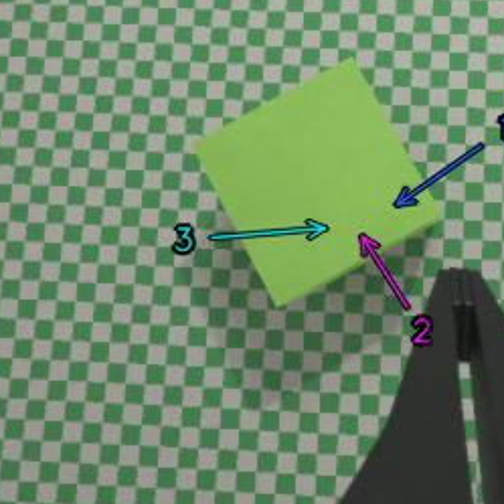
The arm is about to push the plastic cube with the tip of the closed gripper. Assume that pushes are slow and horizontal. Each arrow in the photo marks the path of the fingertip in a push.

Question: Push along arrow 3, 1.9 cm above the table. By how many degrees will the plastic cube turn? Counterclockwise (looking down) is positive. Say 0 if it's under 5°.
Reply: 18
